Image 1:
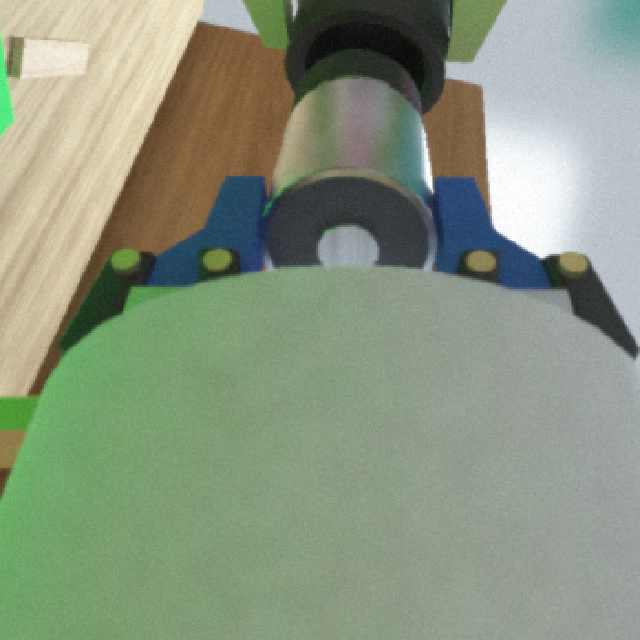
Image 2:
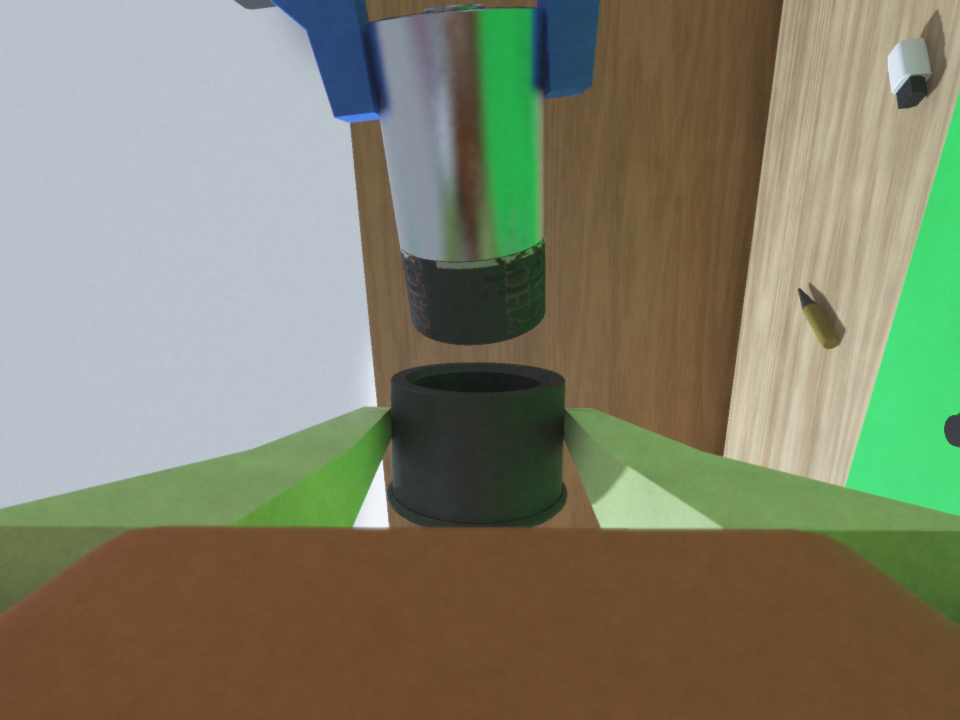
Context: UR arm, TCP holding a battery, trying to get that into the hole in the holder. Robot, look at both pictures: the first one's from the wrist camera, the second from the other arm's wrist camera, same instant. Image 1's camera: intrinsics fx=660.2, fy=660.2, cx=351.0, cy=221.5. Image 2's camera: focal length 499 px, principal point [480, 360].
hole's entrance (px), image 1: [364, 76]
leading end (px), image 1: [357, 110]
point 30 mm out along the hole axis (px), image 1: [351, 159]
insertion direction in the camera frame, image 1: [0.12, -0.82, 0.56]
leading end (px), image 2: [478, 313]
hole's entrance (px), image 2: [478, 376]
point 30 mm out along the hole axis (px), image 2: [478, 259]
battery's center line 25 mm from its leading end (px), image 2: [470, 212]
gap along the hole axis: 17 mm
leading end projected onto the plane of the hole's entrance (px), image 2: [478, 379]
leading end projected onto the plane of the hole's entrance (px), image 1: [364, 66]
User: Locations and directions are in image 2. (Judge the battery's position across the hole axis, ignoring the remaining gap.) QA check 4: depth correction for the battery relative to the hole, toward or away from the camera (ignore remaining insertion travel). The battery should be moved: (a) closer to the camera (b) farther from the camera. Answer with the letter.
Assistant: b
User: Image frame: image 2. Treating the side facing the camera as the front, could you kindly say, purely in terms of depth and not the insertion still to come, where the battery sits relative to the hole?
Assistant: In front of it
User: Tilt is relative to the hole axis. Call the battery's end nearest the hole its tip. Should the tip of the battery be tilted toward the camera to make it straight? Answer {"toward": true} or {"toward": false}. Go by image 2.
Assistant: {"toward": true}
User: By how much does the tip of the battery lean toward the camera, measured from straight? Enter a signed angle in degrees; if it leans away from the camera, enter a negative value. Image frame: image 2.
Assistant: -22°
